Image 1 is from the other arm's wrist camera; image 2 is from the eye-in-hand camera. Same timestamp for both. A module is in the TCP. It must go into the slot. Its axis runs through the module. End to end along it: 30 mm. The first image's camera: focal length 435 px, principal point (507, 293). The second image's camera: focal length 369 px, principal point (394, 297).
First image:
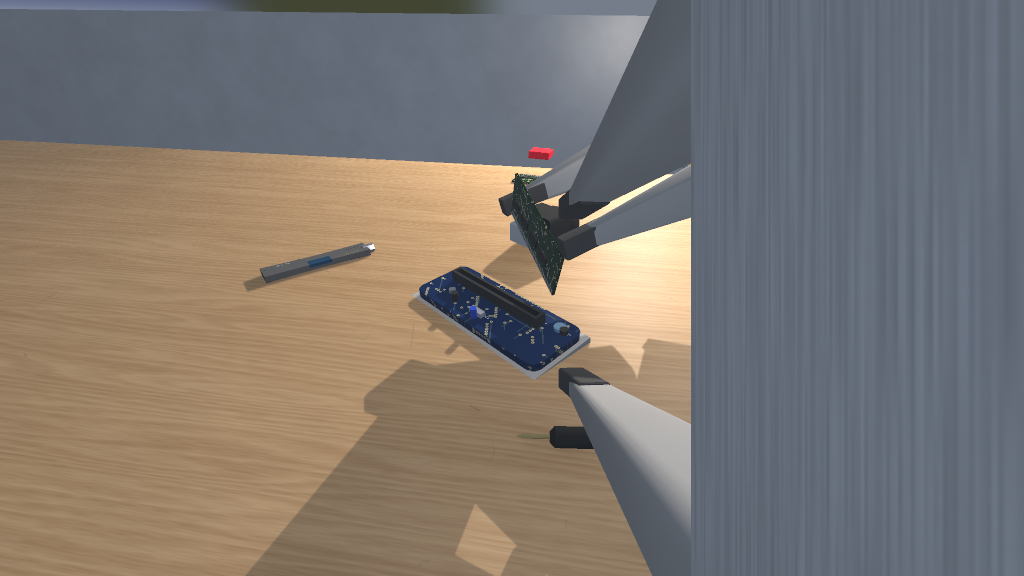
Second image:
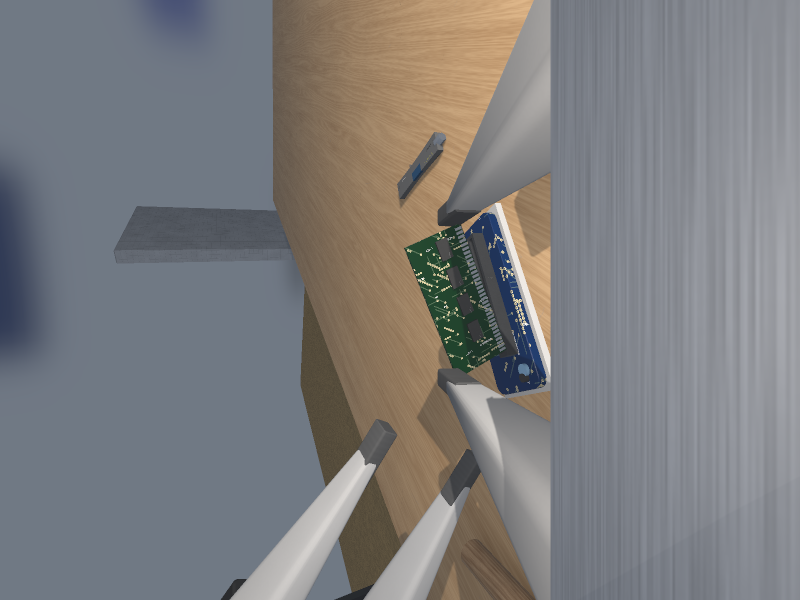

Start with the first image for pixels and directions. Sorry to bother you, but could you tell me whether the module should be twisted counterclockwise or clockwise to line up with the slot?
Counterclockwise

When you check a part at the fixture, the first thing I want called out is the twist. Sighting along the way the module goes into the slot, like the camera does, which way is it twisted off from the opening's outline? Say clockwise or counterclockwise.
clockwise

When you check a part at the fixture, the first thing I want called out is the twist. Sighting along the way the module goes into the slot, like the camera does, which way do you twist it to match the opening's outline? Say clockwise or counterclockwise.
counterclockwise

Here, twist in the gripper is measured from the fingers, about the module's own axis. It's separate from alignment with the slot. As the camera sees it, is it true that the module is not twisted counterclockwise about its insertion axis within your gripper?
Yes

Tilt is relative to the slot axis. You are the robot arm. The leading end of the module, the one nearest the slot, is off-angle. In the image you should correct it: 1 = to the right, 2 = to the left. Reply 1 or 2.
1

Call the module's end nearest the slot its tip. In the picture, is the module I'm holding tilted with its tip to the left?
Yes

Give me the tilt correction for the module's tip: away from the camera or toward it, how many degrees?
Toward the camera, 19°

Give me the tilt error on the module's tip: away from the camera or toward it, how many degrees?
Away from the camera, 19°

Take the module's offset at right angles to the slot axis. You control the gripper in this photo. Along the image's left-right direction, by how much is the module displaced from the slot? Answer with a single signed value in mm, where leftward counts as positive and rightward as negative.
-22.3 mm

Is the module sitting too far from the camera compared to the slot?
Yes
